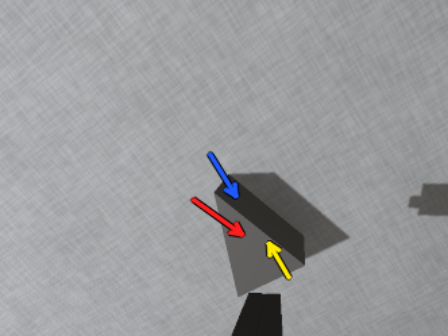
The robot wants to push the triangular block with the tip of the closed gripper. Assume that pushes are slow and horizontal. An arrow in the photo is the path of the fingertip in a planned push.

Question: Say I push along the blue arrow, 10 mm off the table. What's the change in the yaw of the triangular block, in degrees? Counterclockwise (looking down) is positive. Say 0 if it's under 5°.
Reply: 0
